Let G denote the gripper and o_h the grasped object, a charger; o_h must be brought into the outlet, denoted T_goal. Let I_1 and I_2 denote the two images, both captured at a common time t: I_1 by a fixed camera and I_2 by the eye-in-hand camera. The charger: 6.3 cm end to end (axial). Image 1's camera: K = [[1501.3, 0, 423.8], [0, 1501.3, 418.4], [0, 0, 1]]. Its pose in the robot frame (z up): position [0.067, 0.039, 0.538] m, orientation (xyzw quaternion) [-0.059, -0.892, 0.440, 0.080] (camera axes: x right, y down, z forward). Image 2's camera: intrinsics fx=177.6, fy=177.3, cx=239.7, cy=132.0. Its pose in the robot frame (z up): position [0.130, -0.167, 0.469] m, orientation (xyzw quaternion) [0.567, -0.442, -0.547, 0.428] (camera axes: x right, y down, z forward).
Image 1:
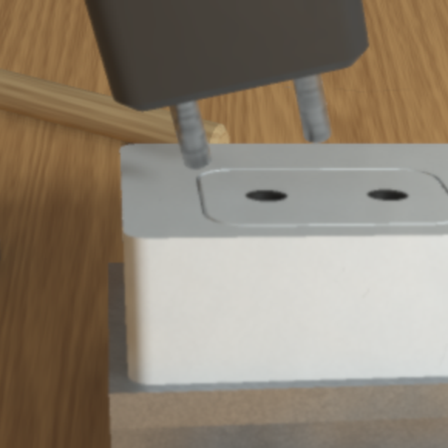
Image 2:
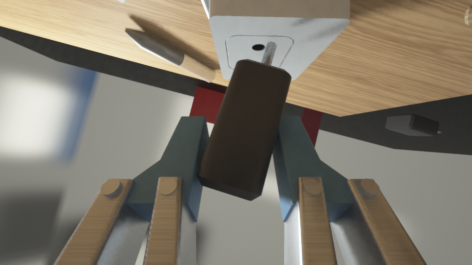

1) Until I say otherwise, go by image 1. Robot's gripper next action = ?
Tilt the charger's tail end 11° right and 18° away from the camera, pivoting on its tip. Shift the charger 11 mm right and 3 mm toward the camera. Then guide it straight in.
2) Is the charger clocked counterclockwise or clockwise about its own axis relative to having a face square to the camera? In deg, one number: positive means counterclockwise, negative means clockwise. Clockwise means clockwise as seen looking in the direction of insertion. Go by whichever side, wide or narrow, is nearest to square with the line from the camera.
1
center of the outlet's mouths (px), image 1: x=327, y=195
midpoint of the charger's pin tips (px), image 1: x=258, y=150
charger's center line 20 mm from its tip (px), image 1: x=232, y=34
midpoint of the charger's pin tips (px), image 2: x=268, y=59
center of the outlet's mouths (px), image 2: x=256, y=56
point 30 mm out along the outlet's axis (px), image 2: x=255, y=111
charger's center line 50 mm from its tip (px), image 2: x=237, y=158
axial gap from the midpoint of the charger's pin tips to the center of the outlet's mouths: 6 mm
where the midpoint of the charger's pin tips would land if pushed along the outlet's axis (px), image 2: x=268, y=46
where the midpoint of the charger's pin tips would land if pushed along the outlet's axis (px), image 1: x=258, y=187
